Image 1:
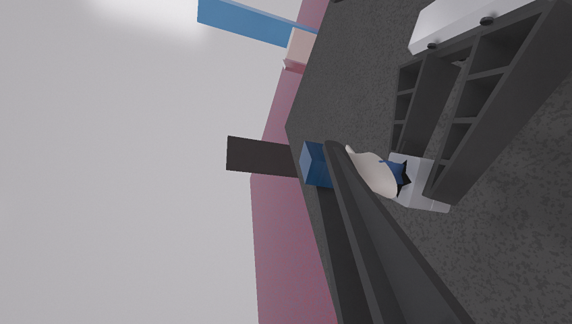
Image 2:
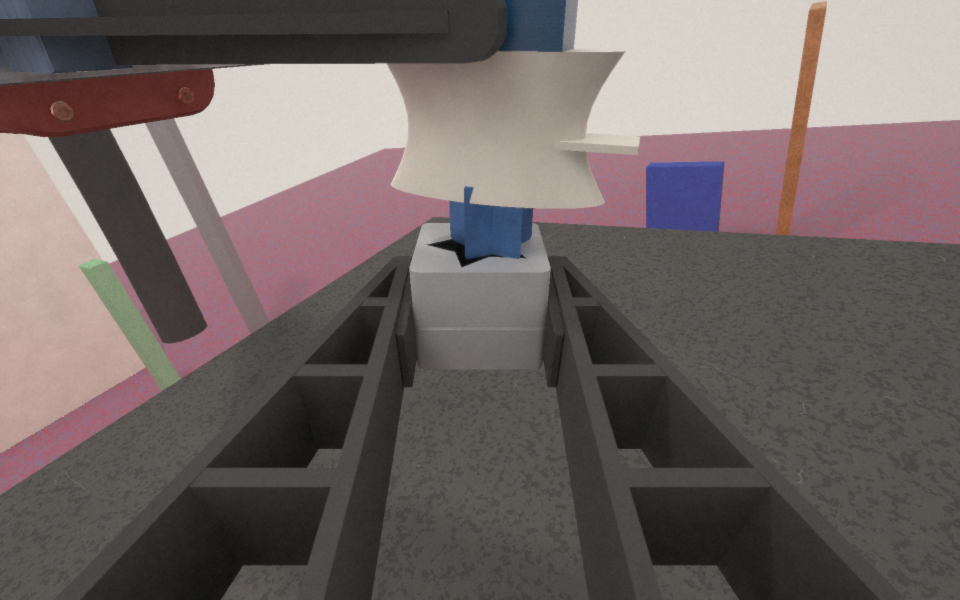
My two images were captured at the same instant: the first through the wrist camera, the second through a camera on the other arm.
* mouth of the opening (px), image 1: (398, 177)
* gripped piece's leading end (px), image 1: (395, 175)
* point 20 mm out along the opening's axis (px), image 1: (365, 172)
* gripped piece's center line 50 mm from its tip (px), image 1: (312, 162)
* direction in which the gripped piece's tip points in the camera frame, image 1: [0.98, 0.16, 0.15]
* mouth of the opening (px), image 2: (480, 244)
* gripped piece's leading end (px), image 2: (491, 245)
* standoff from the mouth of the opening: 0 mm
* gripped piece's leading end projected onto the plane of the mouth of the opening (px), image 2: (491, 245)
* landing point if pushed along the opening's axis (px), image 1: (395, 175)
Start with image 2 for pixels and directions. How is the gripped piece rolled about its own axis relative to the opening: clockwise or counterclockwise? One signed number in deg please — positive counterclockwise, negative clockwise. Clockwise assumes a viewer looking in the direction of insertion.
-17
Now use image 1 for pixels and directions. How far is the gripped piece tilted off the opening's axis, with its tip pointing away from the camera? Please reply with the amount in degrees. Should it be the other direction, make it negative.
0
